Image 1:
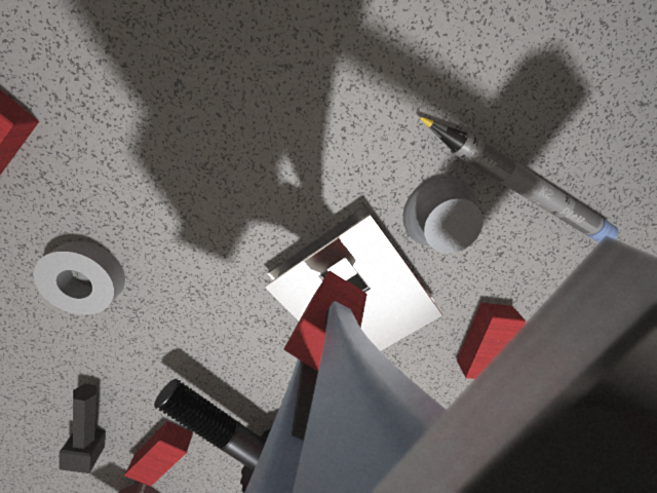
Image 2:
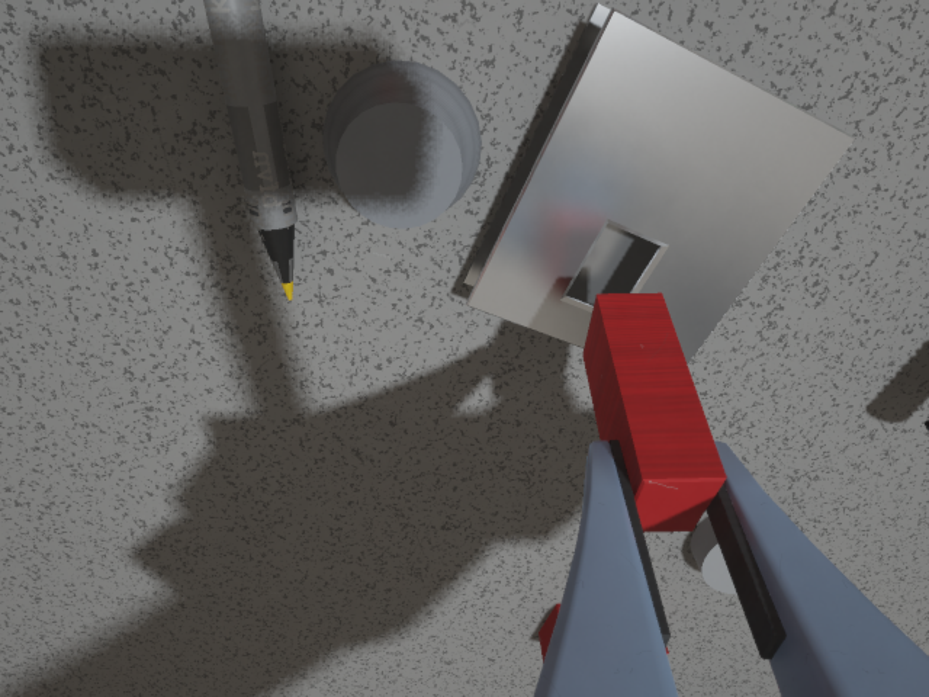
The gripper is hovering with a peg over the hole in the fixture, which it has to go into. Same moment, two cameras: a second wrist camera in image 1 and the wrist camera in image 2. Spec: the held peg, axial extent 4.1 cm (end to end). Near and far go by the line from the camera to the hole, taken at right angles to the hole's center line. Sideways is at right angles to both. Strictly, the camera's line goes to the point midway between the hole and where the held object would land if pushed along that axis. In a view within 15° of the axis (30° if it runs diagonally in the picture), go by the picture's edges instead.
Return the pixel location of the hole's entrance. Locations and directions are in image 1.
(344, 282)
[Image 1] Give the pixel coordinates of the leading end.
(340, 293)
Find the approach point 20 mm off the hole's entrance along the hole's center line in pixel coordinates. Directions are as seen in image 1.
(349, 308)
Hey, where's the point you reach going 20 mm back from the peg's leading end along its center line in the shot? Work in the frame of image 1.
(331, 316)
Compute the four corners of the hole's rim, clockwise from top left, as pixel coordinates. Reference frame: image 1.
(319, 276), (345, 259), (369, 288), (344, 303)
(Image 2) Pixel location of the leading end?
(619, 323)
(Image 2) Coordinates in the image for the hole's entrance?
(613, 273)
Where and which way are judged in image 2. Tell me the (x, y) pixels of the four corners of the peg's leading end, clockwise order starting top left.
(596, 292), (661, 291), (641, 352), (582, 353)
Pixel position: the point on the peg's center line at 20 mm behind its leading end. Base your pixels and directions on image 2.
(641, 402)
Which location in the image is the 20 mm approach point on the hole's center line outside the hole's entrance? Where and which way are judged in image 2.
(639, 317)
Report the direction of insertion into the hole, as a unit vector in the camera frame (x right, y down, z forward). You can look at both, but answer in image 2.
[-0.05, -0.53, 0.84]
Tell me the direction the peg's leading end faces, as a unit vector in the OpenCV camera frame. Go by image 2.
[-0.03, -0.75, 0.66]
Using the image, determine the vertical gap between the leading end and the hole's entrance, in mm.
14.4
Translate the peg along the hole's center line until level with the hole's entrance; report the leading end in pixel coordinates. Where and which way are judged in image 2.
(603, 292)
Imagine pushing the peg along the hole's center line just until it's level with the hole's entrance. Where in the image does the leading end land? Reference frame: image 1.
(337, 275)
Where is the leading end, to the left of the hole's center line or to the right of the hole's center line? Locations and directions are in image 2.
left
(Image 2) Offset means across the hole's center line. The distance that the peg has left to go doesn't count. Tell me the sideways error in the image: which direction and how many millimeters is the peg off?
Left, 3.9 mm
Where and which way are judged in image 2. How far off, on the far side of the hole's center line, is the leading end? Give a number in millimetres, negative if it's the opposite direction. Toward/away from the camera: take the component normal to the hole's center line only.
3.0
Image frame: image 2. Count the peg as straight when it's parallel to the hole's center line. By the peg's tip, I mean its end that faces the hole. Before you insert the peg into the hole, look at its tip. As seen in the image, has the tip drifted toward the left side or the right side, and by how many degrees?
The right side, 9 degrees
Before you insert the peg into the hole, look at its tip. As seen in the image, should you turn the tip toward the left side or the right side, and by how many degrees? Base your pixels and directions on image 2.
The left side, 9 degrees
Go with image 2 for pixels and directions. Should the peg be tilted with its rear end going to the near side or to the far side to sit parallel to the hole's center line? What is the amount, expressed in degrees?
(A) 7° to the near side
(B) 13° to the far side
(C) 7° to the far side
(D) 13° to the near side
D
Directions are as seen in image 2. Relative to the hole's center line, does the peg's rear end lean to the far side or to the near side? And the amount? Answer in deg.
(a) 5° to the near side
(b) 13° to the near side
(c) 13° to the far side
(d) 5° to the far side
c
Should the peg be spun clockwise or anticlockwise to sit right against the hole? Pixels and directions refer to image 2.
clockwise
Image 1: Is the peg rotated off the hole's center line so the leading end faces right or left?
right
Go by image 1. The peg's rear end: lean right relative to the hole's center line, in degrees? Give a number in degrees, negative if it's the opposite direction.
-12
